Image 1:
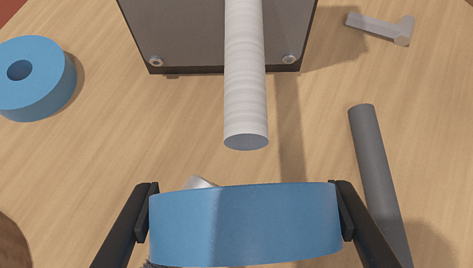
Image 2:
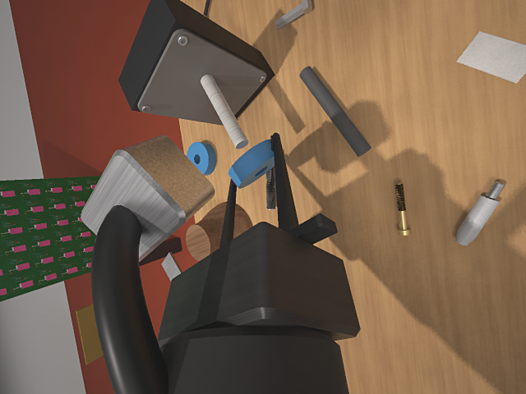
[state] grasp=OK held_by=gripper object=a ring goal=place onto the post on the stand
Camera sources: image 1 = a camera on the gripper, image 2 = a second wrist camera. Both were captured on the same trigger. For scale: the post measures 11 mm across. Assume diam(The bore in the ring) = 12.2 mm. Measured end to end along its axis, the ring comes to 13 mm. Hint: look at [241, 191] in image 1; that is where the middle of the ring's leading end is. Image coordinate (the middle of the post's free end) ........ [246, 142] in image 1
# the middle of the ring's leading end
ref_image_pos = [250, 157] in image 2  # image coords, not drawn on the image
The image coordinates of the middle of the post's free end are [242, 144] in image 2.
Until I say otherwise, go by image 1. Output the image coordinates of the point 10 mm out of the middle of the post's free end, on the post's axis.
[247, 182]

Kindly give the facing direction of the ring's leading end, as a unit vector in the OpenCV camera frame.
[-0.07, -0.97, 0.23]

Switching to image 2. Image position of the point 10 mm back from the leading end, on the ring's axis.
[258, 168]

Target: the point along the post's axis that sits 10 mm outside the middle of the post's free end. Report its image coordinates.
[248, 155]

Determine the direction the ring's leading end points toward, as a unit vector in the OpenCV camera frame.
[-0.60, -0.79, 0.08]

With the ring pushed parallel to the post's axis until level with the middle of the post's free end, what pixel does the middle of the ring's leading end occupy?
[244, 145]

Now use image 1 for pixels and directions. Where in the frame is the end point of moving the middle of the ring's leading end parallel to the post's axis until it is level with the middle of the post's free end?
[241, 147]

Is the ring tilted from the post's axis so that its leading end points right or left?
Left

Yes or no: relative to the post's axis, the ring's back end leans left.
No

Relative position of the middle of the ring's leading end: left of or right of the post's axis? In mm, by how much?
Left, 1.3 mm

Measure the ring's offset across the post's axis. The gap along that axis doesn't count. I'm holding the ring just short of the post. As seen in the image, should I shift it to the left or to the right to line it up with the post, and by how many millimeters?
To the right, 1.3 mm

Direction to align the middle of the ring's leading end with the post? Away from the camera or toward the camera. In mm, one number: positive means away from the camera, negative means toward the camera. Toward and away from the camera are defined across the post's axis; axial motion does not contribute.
-3.3

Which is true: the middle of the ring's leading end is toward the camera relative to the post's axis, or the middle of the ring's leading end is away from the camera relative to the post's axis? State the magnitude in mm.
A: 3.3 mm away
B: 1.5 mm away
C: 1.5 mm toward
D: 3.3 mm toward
A

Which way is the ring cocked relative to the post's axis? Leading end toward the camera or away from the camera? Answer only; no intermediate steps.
Toward

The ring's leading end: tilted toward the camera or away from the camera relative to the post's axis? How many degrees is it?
Toward, 11.0°

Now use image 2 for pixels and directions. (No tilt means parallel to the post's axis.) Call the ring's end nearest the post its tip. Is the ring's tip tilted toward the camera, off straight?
Yes.

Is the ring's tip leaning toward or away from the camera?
It's leaning toward the camera.
